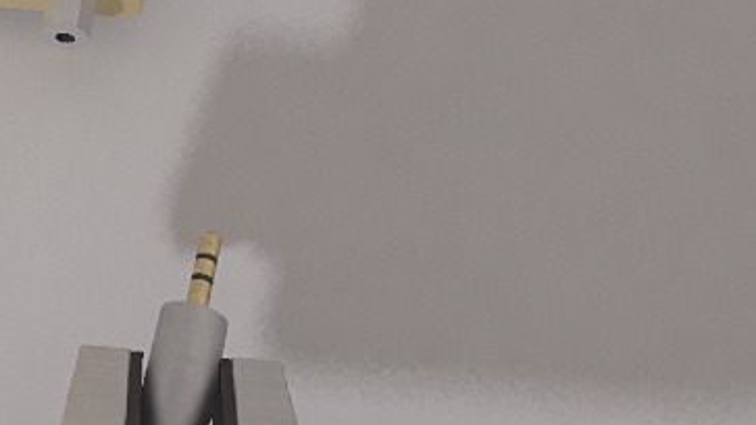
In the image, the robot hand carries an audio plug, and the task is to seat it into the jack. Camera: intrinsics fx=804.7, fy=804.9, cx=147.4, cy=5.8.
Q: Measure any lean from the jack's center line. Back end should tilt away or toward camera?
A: away
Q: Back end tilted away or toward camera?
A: toward
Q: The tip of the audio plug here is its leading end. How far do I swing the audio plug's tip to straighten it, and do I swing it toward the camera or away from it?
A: 11°, toward the camera
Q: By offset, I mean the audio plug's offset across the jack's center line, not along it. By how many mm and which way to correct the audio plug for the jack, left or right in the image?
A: 29 mm left
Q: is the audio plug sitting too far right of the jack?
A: yes
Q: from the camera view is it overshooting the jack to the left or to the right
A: to the right
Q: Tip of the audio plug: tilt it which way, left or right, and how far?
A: 11° to the left
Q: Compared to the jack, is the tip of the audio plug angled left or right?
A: Right.
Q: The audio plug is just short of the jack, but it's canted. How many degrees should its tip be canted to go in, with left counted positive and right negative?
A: +11°
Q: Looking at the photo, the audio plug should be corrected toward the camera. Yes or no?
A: No
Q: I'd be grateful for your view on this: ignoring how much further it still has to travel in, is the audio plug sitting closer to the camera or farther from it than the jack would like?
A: closer
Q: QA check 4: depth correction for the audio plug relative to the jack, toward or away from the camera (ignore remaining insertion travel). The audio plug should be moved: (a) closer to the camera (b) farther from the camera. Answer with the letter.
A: b
